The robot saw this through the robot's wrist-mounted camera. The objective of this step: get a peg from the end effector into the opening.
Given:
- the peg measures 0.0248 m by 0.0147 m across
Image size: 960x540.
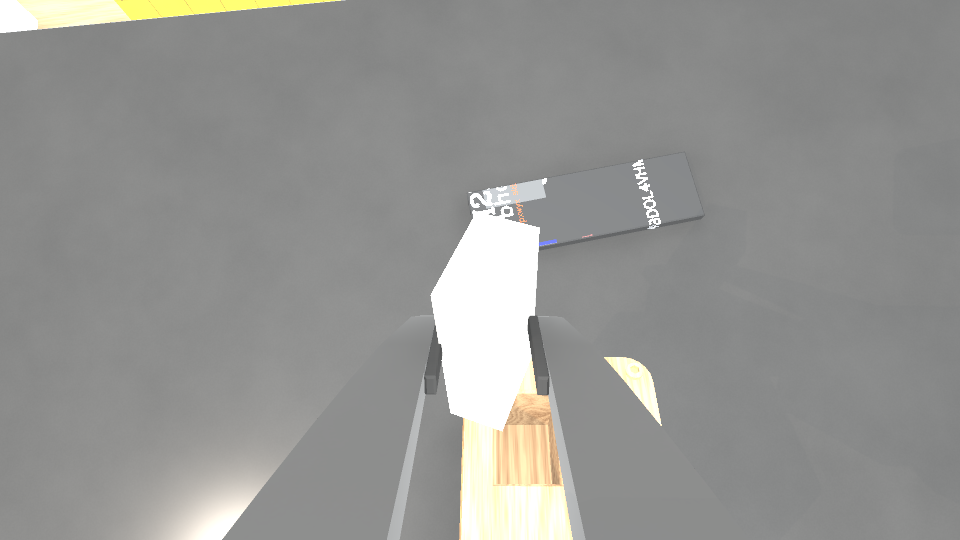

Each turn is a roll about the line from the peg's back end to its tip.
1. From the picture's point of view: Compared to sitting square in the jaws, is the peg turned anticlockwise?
no
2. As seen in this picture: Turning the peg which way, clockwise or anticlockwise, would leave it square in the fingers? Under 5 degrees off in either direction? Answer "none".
anticlockwise
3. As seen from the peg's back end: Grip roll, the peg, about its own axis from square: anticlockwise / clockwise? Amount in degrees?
21 degrees clockwise
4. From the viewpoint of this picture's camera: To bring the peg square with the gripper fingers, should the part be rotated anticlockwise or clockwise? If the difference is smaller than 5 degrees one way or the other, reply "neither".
anticlockwise
